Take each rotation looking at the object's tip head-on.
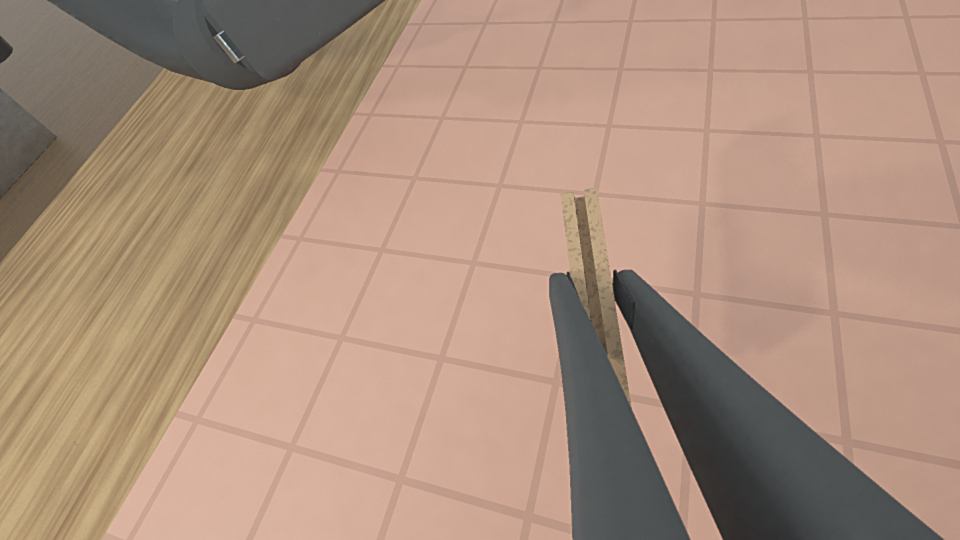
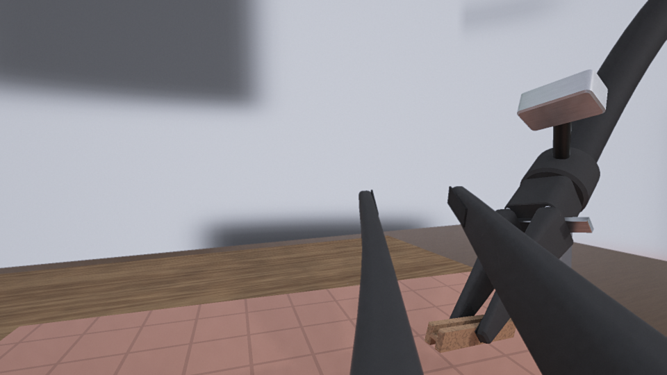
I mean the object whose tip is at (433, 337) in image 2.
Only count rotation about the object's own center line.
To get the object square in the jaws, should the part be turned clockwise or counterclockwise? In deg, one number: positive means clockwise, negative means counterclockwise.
-15.5

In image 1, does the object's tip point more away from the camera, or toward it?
Away

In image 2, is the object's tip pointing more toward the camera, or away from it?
Toward

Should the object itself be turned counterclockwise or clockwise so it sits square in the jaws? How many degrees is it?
Counterclockwise, 15.5 deg
